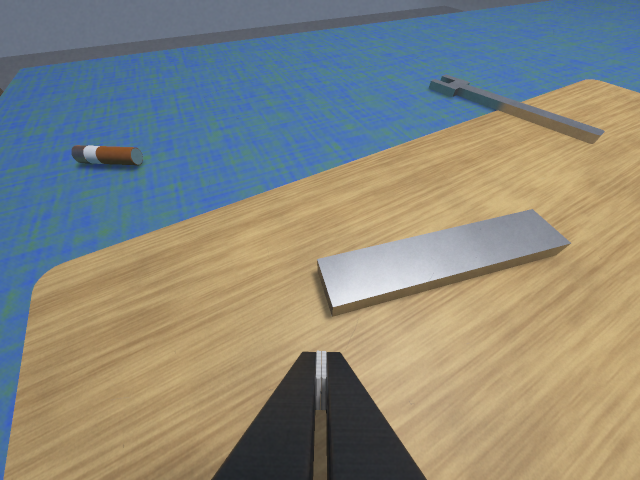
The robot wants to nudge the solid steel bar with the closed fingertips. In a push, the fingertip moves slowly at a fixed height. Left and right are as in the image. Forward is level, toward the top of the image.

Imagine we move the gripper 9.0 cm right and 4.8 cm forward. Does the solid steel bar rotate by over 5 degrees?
No
